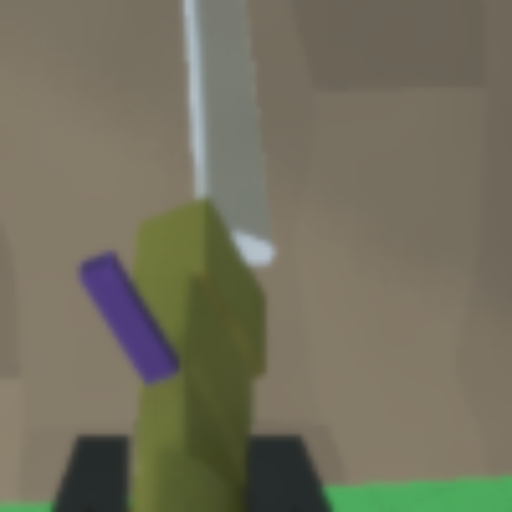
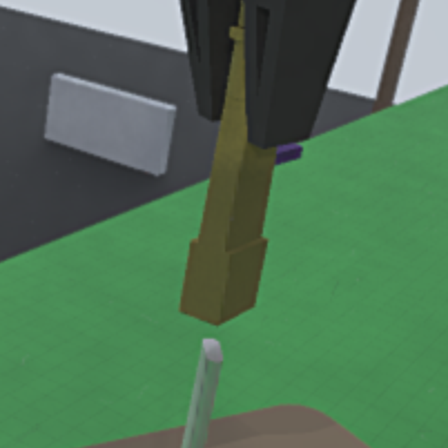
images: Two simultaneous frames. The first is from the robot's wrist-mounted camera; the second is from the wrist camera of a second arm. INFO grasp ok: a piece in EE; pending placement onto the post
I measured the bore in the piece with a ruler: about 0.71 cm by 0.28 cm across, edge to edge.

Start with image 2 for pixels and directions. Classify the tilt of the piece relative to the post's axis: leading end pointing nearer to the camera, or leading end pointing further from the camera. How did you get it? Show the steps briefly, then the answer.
If it were straight, the piece would be seen about 65° from end-on
It's seen about 69° from end-on
Its back end leans 69 - 65 = 4° further from the camera, so its leading end points nearer to the camera
Answer: nearer
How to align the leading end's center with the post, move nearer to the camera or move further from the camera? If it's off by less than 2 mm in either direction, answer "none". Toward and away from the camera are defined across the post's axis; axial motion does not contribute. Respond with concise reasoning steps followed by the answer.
Image 2: leading end at (217, 310), post at (213, 349)
Image 1: leading end at (202, 259), post at (235, 243)
Let g be the gap along the axis, d the offset away from image 2's camera, and s the offset to the right in image 2
s ≈ -0.5 mm
In image 2 it looks 5.3 mm out along the axis: 0.89 g + 0.45 d = 5.3
In image 1 it looks 1.0 mm out along the axis: 0.58 g - 0.56 d - 0.59 s = 1.0
Solving: g = 4.3 mm, d = 3.2 mm
Answer: nearer
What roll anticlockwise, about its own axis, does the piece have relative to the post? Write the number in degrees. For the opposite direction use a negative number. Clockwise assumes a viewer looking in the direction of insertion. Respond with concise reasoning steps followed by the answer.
Across its leading end, its midline runs from (197, 302) to (237, 317)
Matched to the post, that would run from (193, 307) to (240, 312)
So it's rolled about 36° clockwise
Answer: -36
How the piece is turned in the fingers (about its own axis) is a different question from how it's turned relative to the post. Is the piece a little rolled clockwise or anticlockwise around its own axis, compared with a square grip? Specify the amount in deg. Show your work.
Across its leading end, its midline runs from (197, 302) to (237, 317)
Square in the fingers, that would run from (204, 301) to (230, 319)
So it's rolled about 27° anticlockwise
Answer: 27 degrees anticlockwise
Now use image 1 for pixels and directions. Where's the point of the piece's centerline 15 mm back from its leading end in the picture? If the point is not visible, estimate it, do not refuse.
(197, 377)
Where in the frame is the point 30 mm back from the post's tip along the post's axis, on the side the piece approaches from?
(257, 500)
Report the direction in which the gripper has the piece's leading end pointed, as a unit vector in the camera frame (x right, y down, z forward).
[0.06, -0.52, 0.85]
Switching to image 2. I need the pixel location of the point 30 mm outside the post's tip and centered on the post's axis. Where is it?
(257, 133)
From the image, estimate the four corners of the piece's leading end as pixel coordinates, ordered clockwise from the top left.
(176, 312), (215, 294), (255, 308), (218, 327)
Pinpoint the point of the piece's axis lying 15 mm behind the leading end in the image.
(236, 204)
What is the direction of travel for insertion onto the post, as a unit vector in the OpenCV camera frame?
[-0.11, 0.91, 0.40]
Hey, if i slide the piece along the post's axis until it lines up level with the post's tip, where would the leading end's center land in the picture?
(211, 338)
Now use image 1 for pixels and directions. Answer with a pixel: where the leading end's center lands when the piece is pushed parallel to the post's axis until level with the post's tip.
(200, 227)
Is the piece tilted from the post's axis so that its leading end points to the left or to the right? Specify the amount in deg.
3 degrees right
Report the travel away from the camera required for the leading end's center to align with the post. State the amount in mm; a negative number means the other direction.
+1.8
